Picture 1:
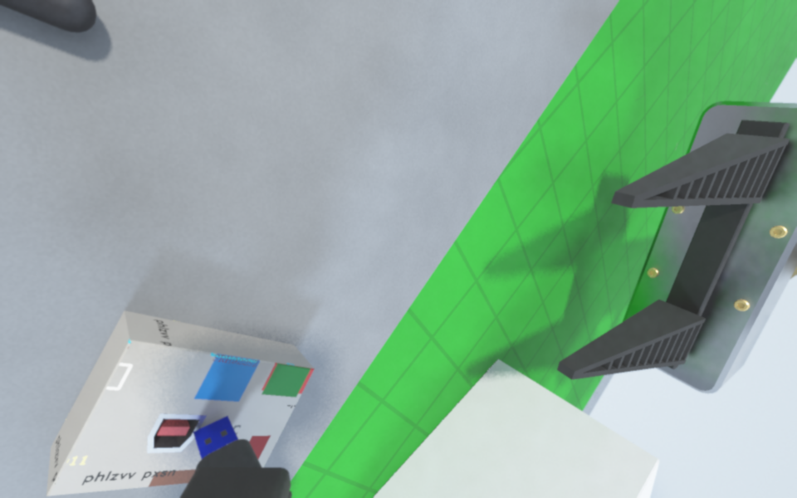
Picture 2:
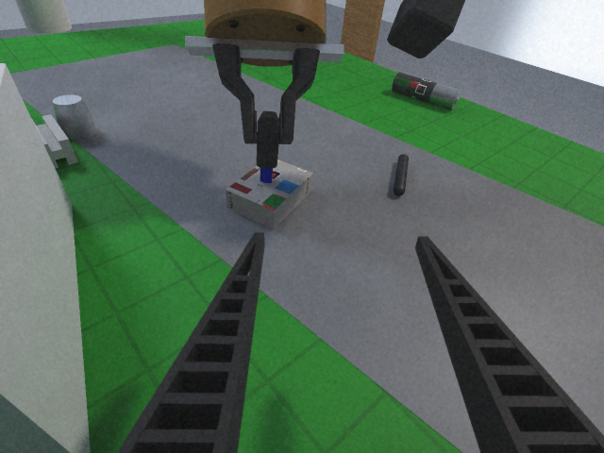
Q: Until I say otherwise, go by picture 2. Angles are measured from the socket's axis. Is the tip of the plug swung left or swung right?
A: It's swung left.

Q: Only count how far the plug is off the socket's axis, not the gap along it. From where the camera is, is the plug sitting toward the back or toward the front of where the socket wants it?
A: front

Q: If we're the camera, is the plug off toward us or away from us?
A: toward us

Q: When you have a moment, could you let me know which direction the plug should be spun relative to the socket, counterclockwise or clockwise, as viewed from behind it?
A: Clockwise

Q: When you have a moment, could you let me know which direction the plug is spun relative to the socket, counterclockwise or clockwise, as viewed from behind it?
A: Counterclockwise

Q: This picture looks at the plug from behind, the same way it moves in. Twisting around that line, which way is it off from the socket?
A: Counterclockwise.

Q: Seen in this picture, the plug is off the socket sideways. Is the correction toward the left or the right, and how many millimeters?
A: Toward the right, 4.3 mm

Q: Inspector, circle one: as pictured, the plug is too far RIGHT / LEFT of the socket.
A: Left

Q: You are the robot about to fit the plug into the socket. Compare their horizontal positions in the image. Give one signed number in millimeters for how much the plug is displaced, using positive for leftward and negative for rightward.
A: +4.3 mm
